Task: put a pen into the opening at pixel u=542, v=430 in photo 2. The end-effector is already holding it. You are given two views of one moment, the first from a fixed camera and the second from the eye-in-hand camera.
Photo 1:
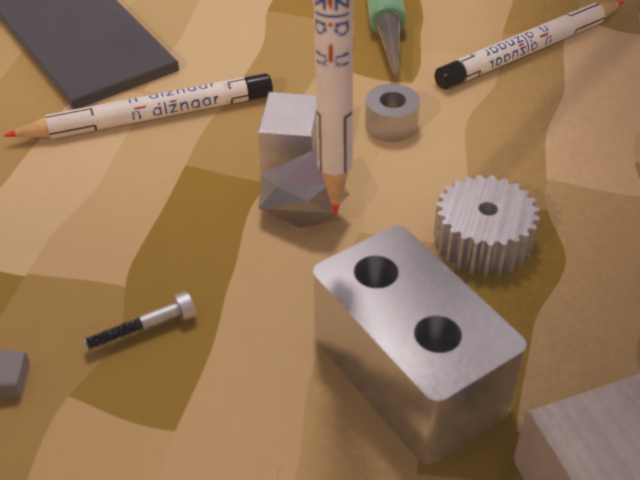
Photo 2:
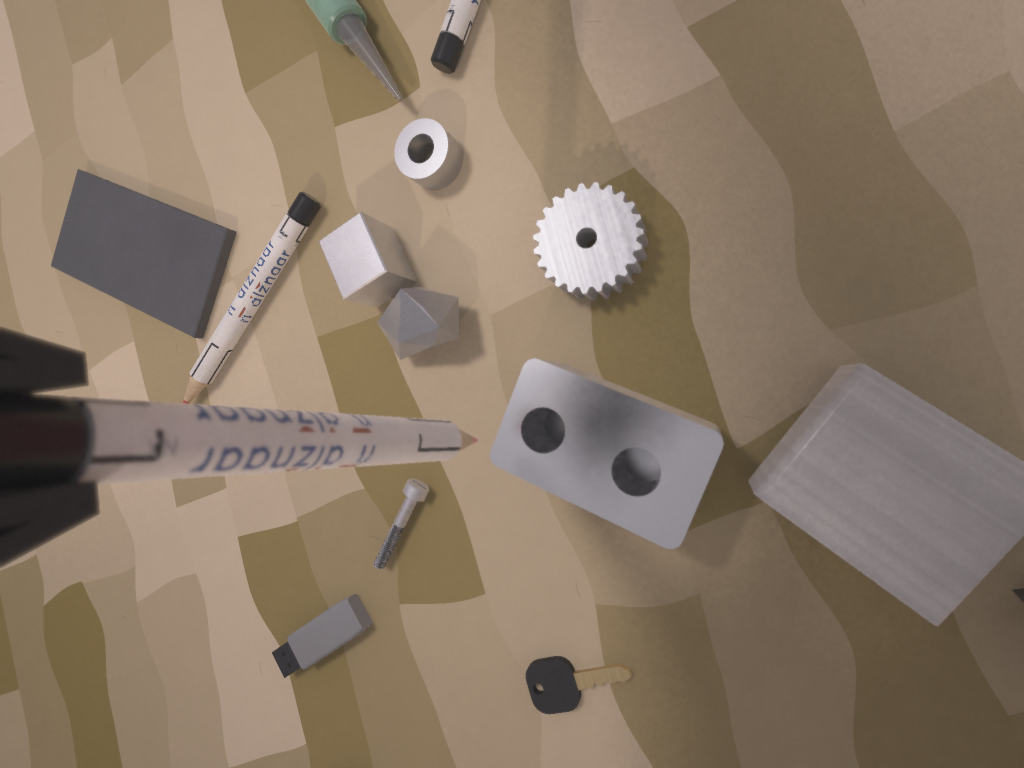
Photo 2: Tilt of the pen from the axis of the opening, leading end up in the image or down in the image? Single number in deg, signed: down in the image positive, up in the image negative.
6
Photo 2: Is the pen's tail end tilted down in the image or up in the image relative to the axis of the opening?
up
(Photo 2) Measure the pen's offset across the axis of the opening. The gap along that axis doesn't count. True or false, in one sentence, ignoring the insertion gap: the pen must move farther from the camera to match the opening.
False, it must not move farther from the camera.
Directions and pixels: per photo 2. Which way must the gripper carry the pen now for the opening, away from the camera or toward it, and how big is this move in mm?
Toward the camera, 14.2 mm.
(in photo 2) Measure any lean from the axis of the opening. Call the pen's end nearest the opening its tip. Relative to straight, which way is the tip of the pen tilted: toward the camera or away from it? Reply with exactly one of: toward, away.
toward
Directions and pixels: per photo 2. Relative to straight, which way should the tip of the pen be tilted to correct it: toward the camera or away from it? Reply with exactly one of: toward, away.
away
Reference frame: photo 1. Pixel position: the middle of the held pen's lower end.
(335, 213)
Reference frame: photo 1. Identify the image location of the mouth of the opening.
(376, 271)
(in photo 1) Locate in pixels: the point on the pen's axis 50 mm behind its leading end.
(334, 67)
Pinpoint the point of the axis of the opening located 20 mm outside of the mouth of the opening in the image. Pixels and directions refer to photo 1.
(378, 226)
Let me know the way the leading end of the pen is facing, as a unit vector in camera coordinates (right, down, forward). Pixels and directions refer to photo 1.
[0.02, 0.78, 0.63]
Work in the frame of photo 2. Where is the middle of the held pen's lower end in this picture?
(476, 440)
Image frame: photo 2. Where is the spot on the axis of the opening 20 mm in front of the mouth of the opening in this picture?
(522, 435)
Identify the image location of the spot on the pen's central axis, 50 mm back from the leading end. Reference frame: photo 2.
(364, 440)
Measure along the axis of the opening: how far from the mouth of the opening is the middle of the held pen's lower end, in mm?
19.3 mm
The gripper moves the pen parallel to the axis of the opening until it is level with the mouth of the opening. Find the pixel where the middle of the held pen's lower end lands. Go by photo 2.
(499, 434)
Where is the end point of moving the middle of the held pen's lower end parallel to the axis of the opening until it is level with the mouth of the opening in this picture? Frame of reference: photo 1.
(335, 257)
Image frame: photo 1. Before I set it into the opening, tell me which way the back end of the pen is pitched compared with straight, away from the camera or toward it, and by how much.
Away from the camera by 6°
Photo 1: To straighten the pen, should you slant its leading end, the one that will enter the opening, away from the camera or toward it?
away
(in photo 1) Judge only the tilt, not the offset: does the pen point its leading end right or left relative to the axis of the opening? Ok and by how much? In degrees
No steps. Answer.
right, 1 degree
